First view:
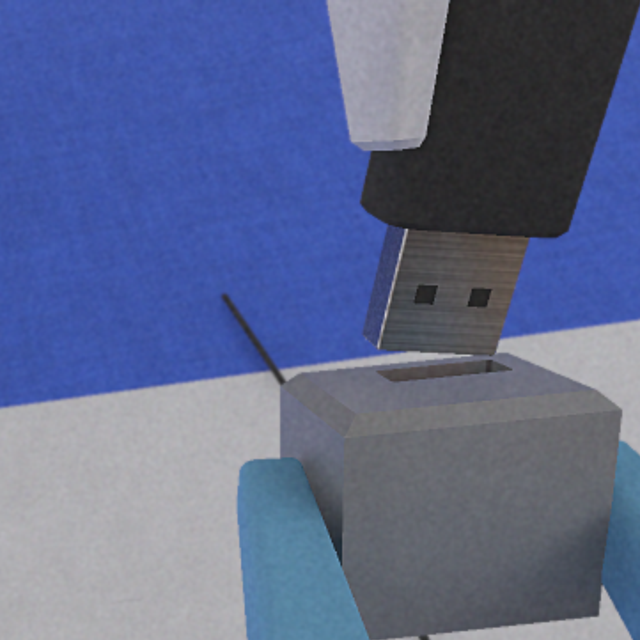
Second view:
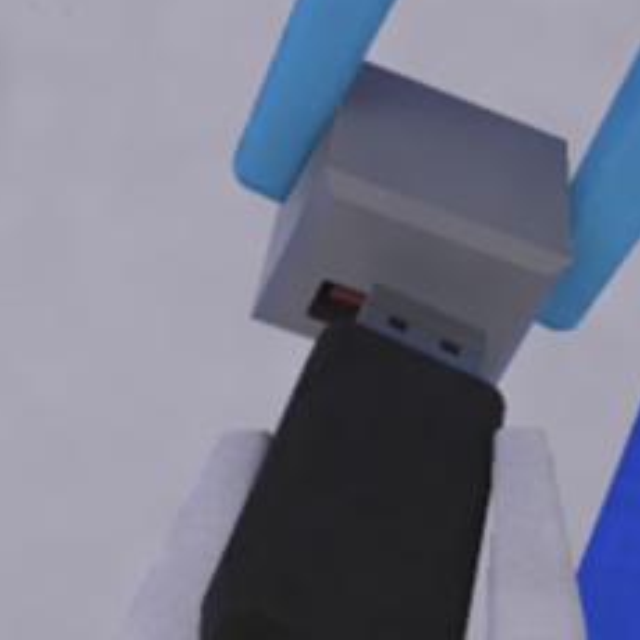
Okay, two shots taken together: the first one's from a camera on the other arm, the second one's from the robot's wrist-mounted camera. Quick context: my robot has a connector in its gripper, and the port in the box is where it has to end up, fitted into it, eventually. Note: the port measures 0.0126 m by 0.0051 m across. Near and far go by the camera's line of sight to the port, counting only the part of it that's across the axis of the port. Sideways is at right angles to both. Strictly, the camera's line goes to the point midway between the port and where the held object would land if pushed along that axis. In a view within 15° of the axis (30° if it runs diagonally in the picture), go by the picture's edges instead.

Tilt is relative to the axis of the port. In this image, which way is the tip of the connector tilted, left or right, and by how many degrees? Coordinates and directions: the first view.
Left, 11 degrees

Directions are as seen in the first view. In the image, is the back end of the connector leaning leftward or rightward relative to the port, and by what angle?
Rightward, 11°

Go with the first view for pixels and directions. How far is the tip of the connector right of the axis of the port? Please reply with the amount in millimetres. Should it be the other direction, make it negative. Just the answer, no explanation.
-1.6

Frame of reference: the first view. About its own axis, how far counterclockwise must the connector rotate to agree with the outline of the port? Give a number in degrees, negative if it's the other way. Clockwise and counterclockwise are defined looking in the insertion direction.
0

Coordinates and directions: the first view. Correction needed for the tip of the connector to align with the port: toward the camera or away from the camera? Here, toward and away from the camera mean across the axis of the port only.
away

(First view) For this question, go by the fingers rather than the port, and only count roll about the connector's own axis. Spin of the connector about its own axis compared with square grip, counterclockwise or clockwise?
clockwise

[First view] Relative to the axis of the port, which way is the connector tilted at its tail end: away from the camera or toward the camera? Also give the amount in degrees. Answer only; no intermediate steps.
toward, 4 degrees

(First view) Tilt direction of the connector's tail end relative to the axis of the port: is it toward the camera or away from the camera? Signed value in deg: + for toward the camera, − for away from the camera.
4
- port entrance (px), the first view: (443, 370)
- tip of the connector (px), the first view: (427, 346)
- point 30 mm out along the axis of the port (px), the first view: (459, 55)
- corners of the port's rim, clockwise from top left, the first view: (373, 371), (490, 359), (515, 370), (392, 382)
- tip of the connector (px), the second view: (423, 325)
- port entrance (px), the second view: (373, 318)
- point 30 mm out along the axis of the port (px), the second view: (338, 560)
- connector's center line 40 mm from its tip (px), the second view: (339, 603)
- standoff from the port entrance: 3.8 mm
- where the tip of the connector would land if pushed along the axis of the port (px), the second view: (425, 299)
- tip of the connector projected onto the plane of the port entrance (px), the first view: (425, 384)
